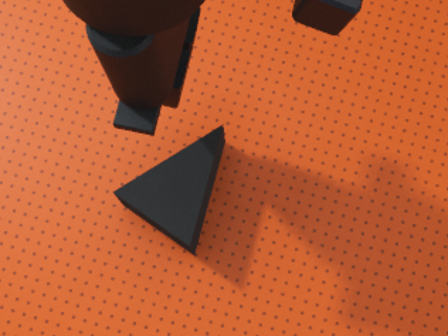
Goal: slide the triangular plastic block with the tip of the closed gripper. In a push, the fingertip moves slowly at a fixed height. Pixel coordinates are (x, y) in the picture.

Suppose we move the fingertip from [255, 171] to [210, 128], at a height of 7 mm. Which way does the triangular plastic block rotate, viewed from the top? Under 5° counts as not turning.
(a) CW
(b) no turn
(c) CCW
c
